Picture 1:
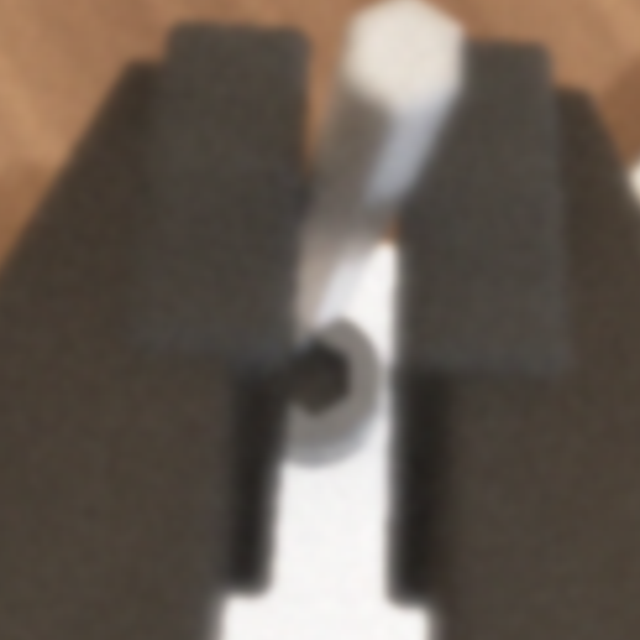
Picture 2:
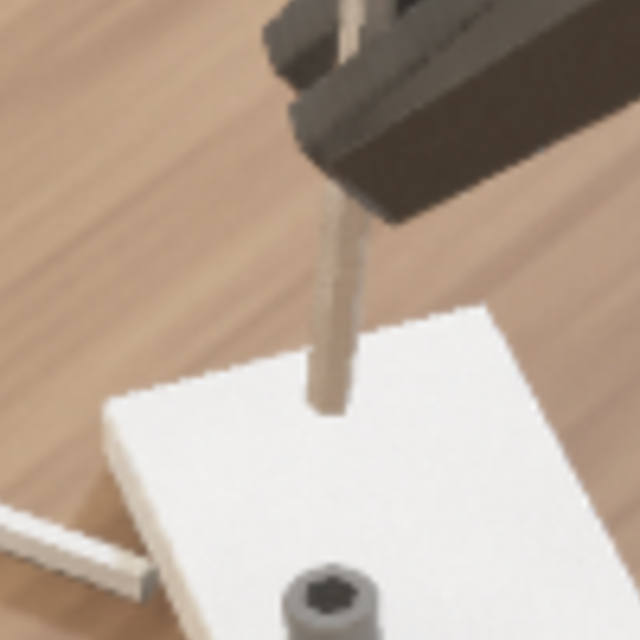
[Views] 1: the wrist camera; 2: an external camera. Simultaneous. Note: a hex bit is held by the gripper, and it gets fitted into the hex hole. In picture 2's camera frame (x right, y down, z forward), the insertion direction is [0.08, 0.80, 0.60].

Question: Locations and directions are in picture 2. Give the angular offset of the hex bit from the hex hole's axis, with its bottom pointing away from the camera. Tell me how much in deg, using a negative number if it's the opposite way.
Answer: -4

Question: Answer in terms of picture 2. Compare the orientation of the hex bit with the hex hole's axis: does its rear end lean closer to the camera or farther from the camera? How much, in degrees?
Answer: farther, 4°

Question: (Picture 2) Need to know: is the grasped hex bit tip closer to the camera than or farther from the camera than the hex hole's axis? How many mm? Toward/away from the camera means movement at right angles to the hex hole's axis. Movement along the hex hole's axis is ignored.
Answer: 0 mm

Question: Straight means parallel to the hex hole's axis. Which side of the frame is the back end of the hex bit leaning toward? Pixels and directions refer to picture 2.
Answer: Right

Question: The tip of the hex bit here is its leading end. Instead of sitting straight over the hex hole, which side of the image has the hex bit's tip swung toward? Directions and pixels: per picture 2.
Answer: Left

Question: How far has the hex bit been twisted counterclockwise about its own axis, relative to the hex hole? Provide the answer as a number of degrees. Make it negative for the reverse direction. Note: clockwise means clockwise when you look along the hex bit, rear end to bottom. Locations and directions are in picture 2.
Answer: -6

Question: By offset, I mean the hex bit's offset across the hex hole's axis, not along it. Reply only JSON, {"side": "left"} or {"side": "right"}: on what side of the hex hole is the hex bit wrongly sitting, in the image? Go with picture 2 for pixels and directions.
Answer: {"side": "right"}

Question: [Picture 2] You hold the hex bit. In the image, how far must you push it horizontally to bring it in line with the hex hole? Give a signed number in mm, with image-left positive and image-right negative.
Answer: +1 mm
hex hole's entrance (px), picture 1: x=314, y=376
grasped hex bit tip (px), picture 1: x=315, y=289
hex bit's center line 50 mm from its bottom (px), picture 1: x=379, y=114
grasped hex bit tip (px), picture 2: x=327, y=404
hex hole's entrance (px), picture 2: x=330, y=595
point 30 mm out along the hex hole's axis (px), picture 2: x=312, y=336
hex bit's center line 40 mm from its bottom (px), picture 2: x=367, y=13
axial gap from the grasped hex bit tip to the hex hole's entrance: 22 mm
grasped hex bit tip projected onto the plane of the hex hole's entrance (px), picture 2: x=340, y=593
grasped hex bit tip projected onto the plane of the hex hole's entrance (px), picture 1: x=313, y=390

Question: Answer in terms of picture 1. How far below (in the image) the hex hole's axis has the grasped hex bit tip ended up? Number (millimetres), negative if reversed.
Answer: 1

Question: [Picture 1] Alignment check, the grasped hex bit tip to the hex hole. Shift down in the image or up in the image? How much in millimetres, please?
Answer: up, 1 mm

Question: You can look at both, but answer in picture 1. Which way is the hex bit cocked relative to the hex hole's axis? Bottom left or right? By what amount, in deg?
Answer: left, 2°

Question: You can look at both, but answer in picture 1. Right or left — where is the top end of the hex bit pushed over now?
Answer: It is pushed over to the right.
